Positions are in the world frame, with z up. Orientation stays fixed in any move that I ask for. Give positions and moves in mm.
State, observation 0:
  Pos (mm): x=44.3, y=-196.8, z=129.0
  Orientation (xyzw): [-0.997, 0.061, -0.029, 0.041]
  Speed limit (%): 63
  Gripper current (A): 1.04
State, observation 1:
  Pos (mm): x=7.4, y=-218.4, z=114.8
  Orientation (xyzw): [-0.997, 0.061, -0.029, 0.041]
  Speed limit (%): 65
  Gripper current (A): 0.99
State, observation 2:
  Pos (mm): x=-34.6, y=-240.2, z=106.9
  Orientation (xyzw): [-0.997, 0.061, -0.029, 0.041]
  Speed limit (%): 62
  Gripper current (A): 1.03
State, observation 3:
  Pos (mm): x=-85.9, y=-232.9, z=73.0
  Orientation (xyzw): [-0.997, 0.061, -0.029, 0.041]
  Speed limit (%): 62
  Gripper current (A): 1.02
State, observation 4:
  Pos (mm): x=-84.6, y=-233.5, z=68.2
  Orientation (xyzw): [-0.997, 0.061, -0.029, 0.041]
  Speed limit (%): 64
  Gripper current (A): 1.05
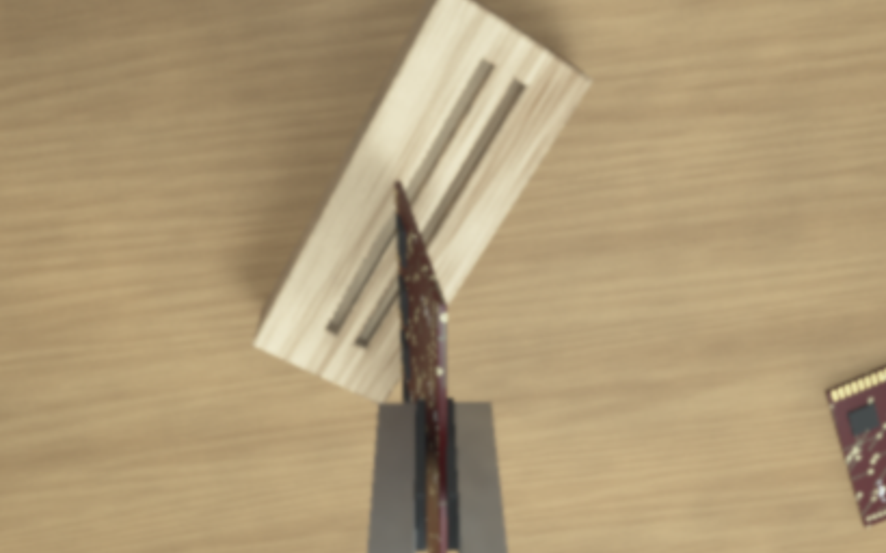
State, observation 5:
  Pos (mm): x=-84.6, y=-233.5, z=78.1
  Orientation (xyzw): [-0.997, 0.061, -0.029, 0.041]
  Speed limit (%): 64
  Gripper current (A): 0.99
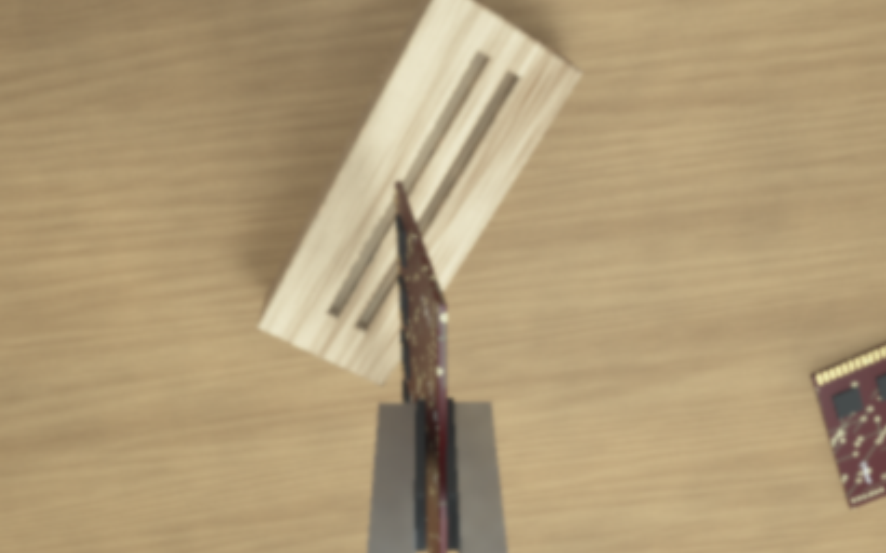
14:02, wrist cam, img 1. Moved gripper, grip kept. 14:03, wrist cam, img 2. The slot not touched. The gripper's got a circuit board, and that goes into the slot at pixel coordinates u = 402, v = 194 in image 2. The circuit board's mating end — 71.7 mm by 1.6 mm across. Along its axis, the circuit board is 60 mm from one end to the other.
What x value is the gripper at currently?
-84.6
